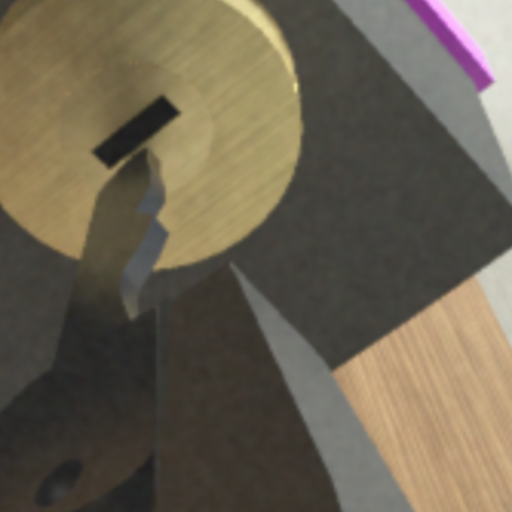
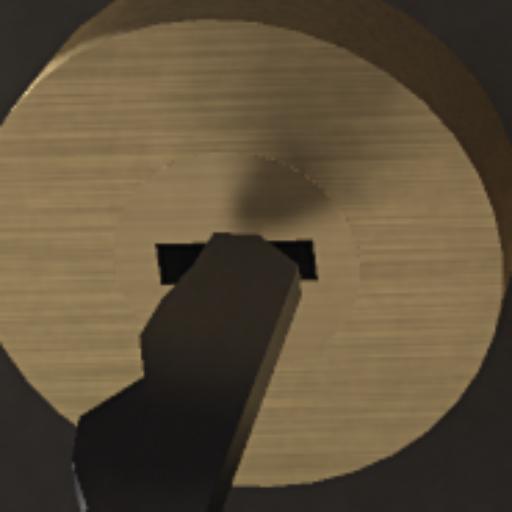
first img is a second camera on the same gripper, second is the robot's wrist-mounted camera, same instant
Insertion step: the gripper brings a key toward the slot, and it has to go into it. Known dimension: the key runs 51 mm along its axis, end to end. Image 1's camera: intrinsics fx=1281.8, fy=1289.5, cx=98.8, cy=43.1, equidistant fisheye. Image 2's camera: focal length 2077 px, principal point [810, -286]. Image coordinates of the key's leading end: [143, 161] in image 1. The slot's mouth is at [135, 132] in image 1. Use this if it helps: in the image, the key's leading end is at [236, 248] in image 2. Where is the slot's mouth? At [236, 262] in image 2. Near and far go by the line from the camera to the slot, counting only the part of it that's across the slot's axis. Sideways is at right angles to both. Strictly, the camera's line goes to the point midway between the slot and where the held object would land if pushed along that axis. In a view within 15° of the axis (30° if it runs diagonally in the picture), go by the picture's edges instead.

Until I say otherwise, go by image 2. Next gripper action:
Swing the key's back end 2.4° left and 2.8° towards the camera, pivoting on its tip. Roll it 3.2° counterclockwise, as seen from its back end. Shift the key 0.0022 m away from the camera. Then guide it straight in.
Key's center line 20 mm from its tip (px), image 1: [120, 273]
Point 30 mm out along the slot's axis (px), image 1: [117, 320]
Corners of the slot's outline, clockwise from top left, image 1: [89, 151], [162, 93], [182, 113], [109, 170]
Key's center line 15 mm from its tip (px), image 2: [162, 422]
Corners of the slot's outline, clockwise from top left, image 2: [155, 243], [313, 239], [318, 280], [161, 284]
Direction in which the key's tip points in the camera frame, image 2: [0.00, -0.36, 0.93]
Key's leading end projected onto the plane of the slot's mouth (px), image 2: [245, 230]
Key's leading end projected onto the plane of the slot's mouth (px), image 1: [144, 151]
